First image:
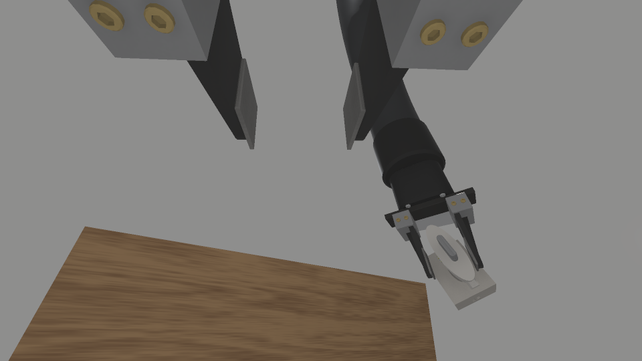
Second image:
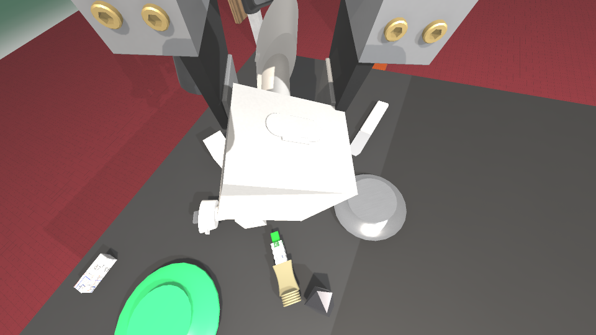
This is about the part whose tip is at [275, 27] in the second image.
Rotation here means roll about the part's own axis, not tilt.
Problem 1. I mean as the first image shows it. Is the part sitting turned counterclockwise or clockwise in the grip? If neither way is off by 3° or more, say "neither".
Counterclockwise
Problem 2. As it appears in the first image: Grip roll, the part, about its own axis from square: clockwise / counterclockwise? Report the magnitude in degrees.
Counterclockwise, 16.2°
